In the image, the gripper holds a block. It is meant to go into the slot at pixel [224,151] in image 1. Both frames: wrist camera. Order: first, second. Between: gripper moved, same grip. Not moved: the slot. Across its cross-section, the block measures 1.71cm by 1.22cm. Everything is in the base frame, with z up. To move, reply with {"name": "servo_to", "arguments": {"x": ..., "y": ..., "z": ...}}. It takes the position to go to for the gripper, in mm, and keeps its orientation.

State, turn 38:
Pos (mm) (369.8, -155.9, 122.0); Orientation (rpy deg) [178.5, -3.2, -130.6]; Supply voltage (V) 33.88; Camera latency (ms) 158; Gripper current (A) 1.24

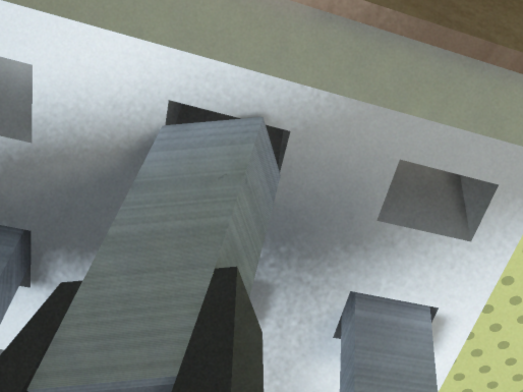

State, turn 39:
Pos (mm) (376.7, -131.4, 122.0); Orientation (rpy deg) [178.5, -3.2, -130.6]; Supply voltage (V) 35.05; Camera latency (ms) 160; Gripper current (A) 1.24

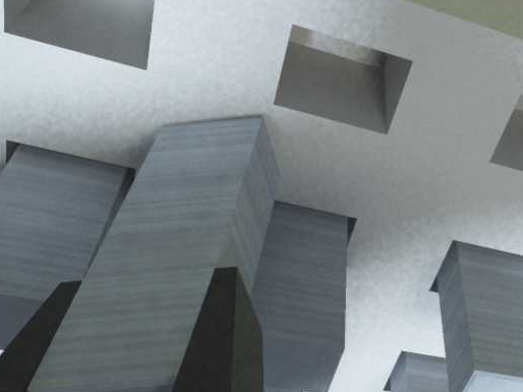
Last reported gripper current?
1.24 A

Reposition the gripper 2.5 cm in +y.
{"name": "servo_to", "arguments": {"x": 376.7, "y": -106.4, "z": 122.0}}
